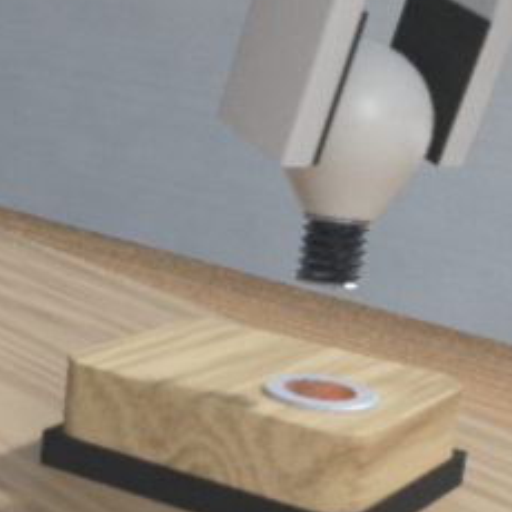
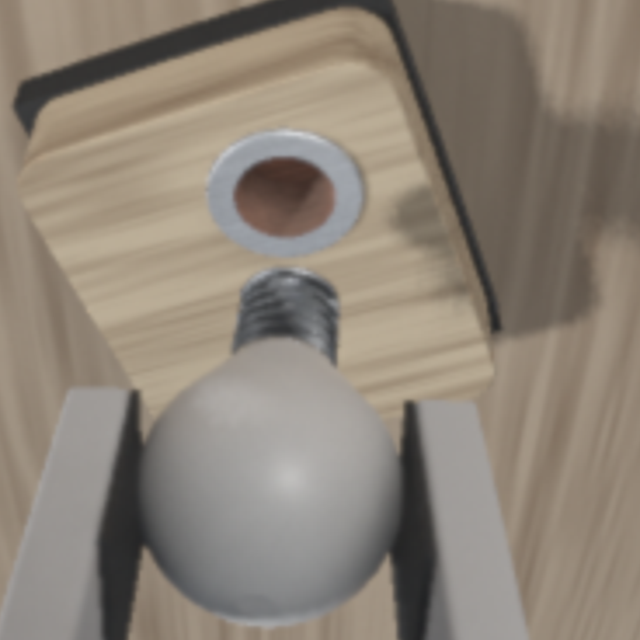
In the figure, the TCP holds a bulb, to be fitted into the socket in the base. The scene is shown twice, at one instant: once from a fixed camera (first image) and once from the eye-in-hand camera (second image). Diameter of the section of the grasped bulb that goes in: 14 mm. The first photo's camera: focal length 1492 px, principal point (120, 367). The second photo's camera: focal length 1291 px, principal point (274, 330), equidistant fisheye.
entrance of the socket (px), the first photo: (320, 389)
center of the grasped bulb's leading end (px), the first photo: (327, 284)
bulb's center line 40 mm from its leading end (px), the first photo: (356, 81)
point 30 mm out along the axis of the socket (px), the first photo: (339, 245)
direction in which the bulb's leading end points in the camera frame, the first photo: [-0.11, 0.97, 0.20]
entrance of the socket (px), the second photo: (284, 197)
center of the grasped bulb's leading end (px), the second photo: (290, 300)
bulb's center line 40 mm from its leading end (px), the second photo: (263, 546)
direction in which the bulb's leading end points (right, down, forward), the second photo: [0.09, -0.71, 0.69]
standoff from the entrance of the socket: 22 mm
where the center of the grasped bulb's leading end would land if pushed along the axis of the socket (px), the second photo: (292, 201)
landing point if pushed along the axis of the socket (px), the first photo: (313, 389)
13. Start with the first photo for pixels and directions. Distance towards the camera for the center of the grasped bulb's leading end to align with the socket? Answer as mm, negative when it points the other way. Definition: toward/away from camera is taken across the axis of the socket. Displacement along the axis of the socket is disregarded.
0
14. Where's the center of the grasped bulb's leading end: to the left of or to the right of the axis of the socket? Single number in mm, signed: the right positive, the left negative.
-1
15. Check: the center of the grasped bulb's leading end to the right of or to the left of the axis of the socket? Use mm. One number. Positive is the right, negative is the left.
-1
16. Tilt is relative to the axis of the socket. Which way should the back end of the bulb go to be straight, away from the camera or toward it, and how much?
Toward the camera, 5 degrees.
